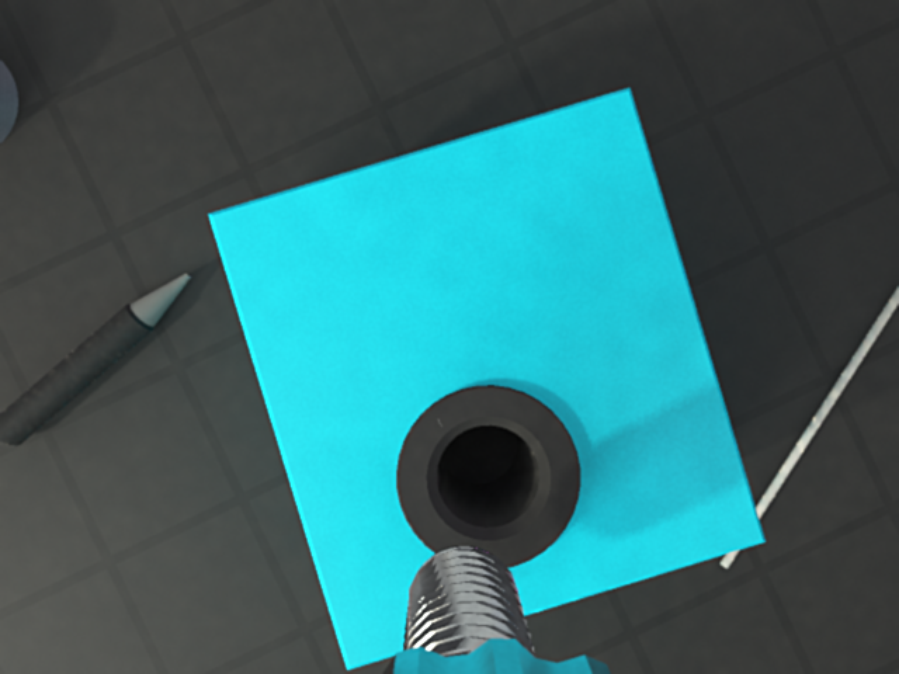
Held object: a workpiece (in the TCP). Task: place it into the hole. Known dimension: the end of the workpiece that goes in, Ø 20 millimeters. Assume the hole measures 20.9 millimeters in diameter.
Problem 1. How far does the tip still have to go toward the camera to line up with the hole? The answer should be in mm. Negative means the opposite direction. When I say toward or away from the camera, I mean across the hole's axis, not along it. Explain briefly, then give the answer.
Tip at [463, 597], hole at [488, 478]
Gap along the axis ≈ 13.3 mm
Pushed straight in, it lands at [461, 569]
Its miss has a component of 84.6 px away from the camera
Scale that way ≈ 4.99 px/mm
Offset = 84.6 / 4.99 = 17.0 mm
Answer: 17.0
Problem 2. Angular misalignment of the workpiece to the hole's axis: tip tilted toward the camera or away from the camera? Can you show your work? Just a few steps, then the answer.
If it were straight, the workpiece would be seen about 23° from end-on
It's seen about 26° from end-on
Its rear end leans 26 - 23 = 3° away from the camera, so its tip points toward the camera
Answer: Toward
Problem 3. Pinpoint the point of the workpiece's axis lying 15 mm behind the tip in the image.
[466, 642]
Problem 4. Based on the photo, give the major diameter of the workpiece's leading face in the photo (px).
101
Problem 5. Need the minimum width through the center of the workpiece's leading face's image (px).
97
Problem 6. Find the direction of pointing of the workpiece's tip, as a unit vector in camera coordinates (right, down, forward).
[-0.01, -0.06, 1.00]
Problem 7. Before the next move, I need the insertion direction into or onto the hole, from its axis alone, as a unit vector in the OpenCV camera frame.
[-0.01, 0.00, 1.00]
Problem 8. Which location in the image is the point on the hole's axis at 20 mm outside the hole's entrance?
[497, 505]
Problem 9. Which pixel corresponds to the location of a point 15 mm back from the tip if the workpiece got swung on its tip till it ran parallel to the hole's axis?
[466, 637]
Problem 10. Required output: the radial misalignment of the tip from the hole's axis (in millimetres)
19.0
